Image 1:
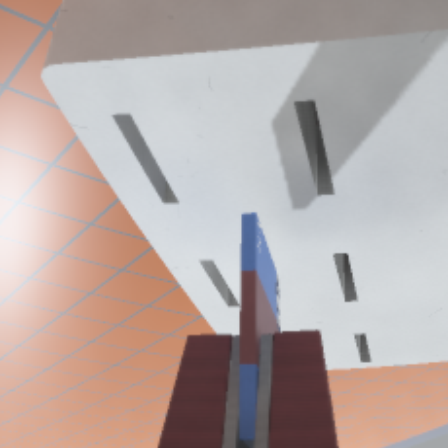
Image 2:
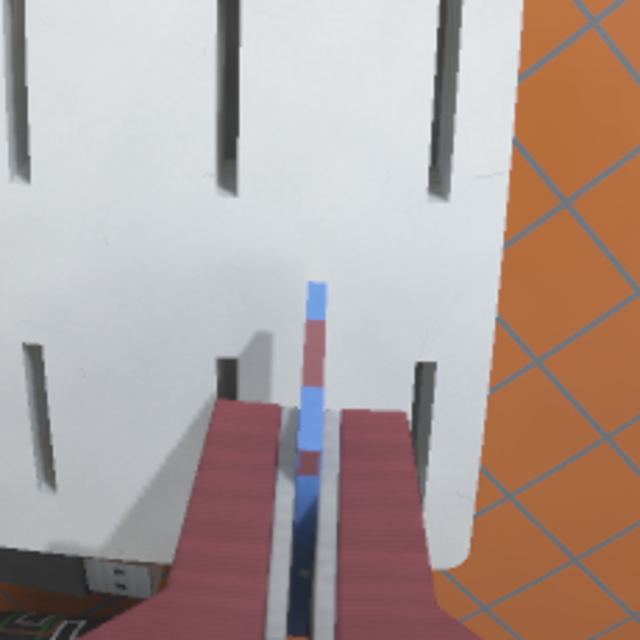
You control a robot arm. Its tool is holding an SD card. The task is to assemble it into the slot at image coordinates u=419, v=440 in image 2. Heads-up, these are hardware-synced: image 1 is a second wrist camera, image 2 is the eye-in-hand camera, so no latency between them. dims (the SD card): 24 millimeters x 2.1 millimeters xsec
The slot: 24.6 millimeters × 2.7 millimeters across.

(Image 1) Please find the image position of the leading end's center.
(262, 248)
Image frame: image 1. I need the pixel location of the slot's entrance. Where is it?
(148, 162)
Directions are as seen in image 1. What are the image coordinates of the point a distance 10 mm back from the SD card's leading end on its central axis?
(262, 308)
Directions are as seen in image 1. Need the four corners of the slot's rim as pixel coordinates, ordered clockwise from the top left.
(111, 114), (130, 113), (179, 203), (163, 203)
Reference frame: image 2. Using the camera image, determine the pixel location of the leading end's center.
(311, 371)
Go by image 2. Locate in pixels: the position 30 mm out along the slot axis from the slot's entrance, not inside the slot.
(446, 597)
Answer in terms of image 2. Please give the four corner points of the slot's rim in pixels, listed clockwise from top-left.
(415, 361), (436, 361), (423, 511), (403, 512)
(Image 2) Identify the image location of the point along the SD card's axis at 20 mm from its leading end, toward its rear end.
(306, 473)
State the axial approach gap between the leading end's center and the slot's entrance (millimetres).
7
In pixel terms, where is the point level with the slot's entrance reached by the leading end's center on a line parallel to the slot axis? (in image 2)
(311, 340)
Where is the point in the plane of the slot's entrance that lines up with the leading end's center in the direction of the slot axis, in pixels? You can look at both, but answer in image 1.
(263, 207)
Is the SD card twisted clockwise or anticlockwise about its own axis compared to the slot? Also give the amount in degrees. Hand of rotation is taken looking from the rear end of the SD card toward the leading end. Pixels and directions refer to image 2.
1.9° clockwise
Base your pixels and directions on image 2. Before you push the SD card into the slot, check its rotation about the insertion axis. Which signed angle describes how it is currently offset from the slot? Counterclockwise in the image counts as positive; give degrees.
-1.9°
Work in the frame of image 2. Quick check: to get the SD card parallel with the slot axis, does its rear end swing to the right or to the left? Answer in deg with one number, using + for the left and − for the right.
-1.6
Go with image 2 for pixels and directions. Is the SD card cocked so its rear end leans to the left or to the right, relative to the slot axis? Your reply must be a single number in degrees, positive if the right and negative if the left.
-1.6
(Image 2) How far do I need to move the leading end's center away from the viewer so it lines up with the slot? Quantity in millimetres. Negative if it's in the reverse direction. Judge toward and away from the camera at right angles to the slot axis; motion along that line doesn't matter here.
17
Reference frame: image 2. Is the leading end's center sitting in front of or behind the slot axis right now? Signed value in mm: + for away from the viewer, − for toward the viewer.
-17
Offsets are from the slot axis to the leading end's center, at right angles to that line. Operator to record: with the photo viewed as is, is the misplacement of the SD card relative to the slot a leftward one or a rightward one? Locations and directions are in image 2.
Leftward
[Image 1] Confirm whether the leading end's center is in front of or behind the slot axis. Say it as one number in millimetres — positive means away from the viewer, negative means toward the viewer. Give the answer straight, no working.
11
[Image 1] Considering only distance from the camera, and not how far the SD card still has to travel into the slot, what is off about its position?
It is too far from the camera
